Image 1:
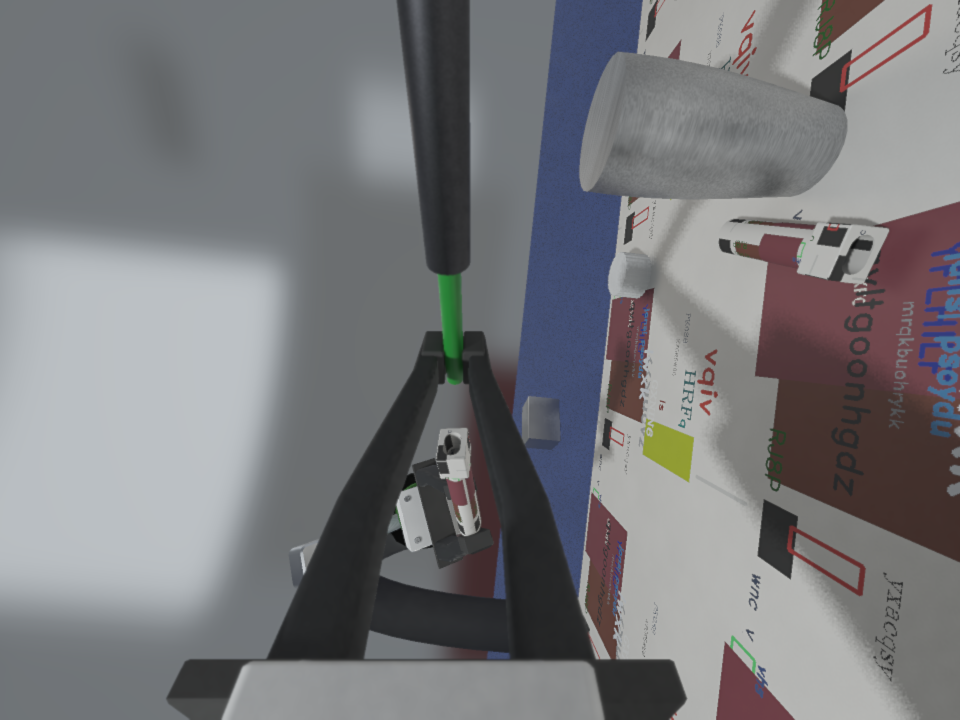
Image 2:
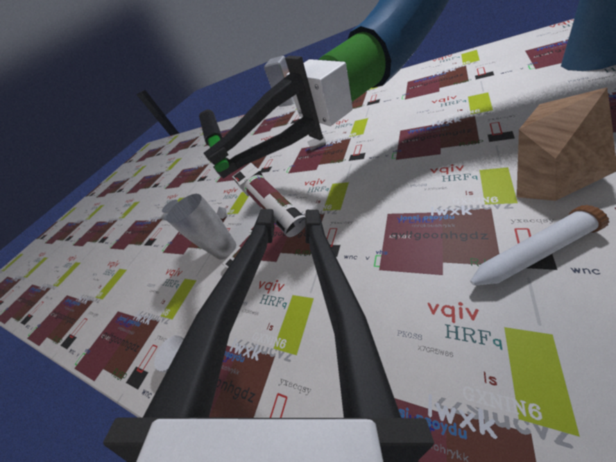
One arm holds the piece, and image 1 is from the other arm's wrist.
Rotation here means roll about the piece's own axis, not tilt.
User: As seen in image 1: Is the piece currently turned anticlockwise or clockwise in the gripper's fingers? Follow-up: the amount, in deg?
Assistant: Clockwise, 20 degrees
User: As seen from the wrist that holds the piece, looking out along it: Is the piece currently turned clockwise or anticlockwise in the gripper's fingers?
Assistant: Anticlockwise
